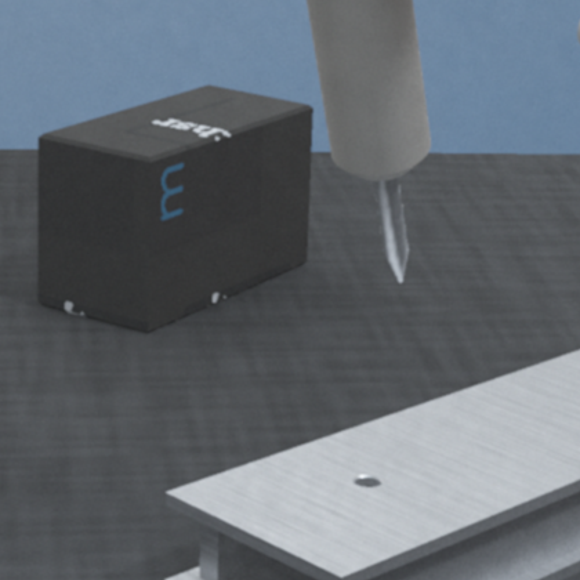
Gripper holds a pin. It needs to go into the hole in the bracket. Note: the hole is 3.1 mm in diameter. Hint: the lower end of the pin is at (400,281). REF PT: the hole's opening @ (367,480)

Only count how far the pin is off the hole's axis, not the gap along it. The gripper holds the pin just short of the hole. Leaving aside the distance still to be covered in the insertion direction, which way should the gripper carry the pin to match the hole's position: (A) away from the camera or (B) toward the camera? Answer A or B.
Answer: A
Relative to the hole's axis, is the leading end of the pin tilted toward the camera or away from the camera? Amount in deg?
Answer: away, 19°
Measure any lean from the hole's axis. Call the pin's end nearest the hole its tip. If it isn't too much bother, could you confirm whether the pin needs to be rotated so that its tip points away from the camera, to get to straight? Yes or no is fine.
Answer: No
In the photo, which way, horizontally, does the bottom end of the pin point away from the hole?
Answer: Right
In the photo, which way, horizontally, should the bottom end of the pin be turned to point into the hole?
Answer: Left
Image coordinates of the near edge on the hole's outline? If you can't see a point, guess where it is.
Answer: (367,486)
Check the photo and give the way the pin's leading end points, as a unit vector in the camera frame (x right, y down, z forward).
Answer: [0.10, 0.79, 0.61]
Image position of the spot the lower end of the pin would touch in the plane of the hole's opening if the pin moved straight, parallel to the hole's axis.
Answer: (388,492)
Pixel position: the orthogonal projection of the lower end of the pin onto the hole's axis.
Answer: (378,272)
